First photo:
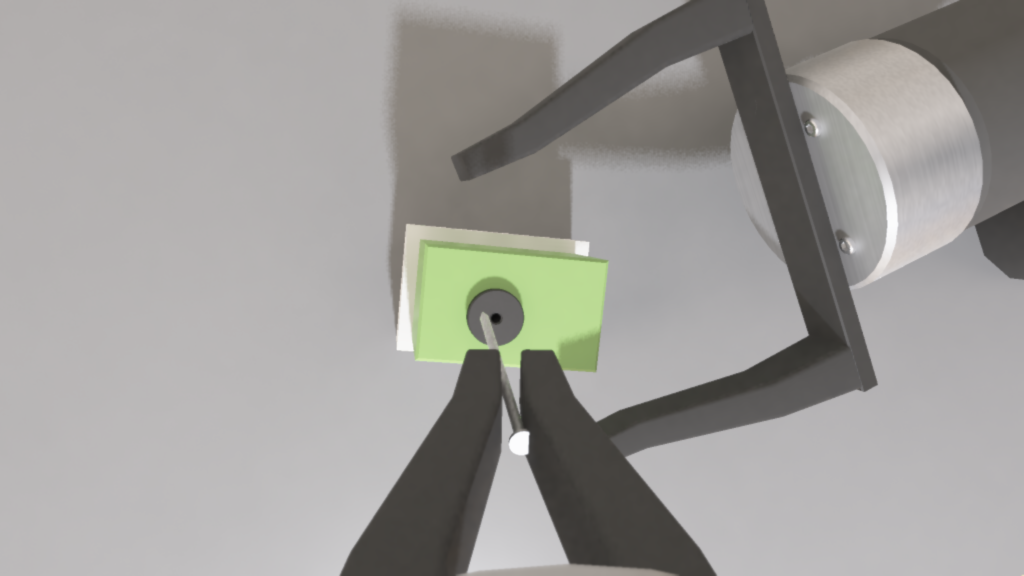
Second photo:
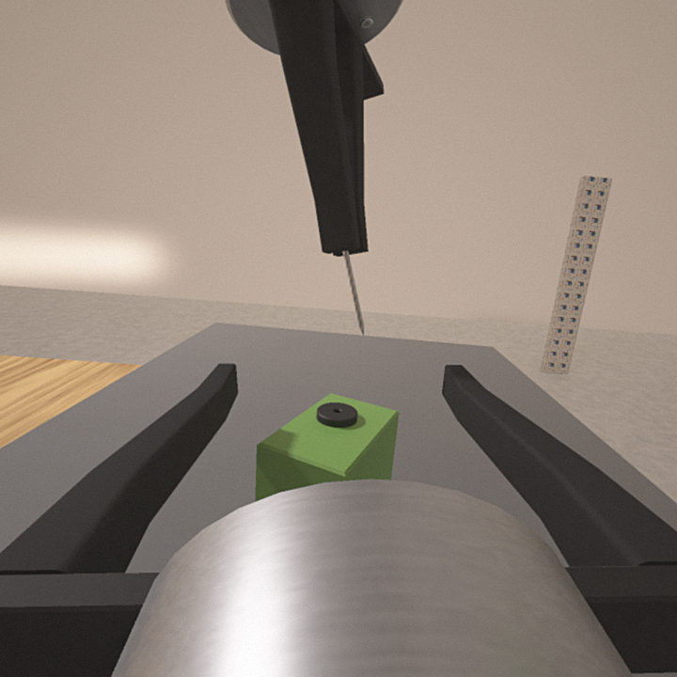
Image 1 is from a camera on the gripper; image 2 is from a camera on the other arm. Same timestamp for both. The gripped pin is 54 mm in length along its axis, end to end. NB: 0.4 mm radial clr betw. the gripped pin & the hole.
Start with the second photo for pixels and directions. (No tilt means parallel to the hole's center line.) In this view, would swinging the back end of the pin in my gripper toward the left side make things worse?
Yes
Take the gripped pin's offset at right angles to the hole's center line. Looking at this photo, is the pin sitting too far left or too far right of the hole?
It's sitting too far right.
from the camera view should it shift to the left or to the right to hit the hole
to the left
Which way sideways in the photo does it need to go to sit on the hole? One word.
left
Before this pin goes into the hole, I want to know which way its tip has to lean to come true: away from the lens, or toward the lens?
Away from the lens
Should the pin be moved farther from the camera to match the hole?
No
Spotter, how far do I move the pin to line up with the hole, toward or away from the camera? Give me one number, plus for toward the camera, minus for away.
+5 mm
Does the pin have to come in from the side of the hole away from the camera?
Yes
